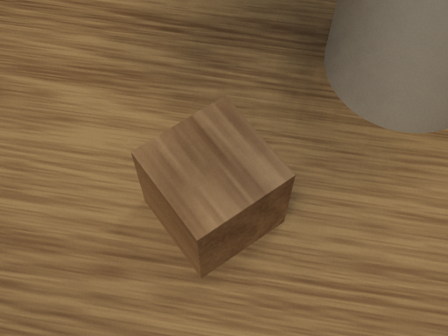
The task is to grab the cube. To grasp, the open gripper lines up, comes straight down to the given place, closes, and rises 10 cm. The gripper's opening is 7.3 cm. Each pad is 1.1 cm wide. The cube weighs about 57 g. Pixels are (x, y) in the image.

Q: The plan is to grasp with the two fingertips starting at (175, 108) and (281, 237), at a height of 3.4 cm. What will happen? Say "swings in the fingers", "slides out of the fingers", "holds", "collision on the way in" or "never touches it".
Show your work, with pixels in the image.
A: Way in: clear.
The fingers overlap it by 1.2 cm from their tips.
Width at the pads: 4.5 cm
Once gripped, the pads press on it head-on.
Weight: about 57 g
Center of mass: (213, 189), 0.6 cm horizontally from the middle of where it's gripped
The pads can hold that.
Answer: holds
